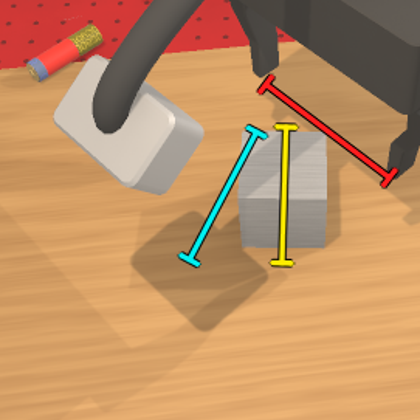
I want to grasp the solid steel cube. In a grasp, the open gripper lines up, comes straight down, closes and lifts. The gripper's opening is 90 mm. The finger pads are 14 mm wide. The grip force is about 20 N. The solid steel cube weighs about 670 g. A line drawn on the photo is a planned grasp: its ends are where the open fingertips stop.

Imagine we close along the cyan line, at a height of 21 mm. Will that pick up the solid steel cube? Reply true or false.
false
